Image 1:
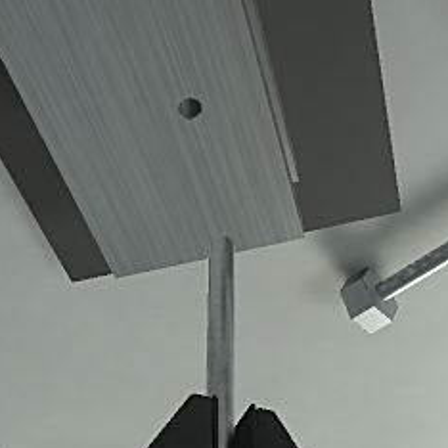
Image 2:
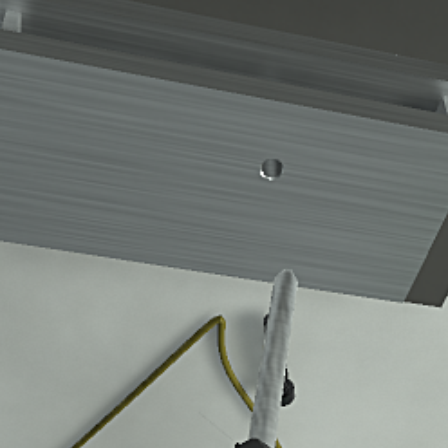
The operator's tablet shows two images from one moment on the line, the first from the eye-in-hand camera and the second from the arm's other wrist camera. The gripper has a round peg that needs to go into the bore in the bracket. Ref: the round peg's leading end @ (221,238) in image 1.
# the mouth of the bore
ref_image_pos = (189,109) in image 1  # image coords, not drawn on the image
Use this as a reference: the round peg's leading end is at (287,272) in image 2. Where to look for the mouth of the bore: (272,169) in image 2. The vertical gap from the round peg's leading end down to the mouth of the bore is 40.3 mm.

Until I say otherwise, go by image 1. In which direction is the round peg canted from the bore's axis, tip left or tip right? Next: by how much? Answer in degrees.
2° right
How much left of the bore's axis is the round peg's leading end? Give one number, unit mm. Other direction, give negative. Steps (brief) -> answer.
Tip at (221,238), bore at (189,109)
Gap along the axis ≈ 40.3 mm
Pushed straight in, it lands at (218,104)
Its miss has a component of 28.7 px right
Scale that way ≈ 4.7 px/mm
Offset = 28.7 / 4.7 = 6.1 mm
Answer: -6.1
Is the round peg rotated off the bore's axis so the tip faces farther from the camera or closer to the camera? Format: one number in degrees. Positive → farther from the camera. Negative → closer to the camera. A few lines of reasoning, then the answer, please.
If it were straight, the round peg would be seen about 43° from end-on
It's seen about 36° from end-on
Its tail end leans 43 - 36 = 7° closer to the camera, so its tip points farther from the camera
Answer: 7
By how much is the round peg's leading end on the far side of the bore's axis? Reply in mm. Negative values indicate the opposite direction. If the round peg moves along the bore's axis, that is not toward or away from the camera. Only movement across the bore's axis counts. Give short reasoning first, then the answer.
Image 1: tip at (221,238), bore at (189,109)
Image 2: tip at (287,272), bore at (272,169)
Let g be the gap along the axis, d the offset away from image 1's camera, and s the offset to the right in image 1
s ≈ 6.1 mm
In image 1 it looks 22.8 mm out along the axis: 0.59 g + 0.81 d - 0.02 s = 22.8
In image 2 it looks 2.3 mm across the axis (right is positive): 0.86 d + 0.51 s = 2.3
Solving: g = 40.1 mm, d = -0.9 mm
Answer: -0.9
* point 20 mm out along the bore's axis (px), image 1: (189,171)
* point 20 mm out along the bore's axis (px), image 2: (273,227)
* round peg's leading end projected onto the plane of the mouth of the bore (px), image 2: (281,146)
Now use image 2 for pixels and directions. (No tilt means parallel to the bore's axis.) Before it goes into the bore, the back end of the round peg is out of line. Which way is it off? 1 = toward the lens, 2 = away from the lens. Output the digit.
1
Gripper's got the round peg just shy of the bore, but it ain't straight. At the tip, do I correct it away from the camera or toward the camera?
Toward
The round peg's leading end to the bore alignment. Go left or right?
left
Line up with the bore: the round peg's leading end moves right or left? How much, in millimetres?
2.3 mm left
